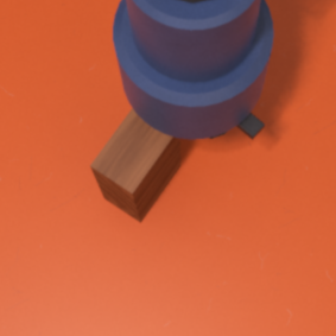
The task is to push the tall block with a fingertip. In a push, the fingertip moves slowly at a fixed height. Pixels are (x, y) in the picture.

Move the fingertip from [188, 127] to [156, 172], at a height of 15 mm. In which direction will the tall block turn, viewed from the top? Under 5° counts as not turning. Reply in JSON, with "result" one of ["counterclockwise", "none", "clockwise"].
{"result": "clockwise"}
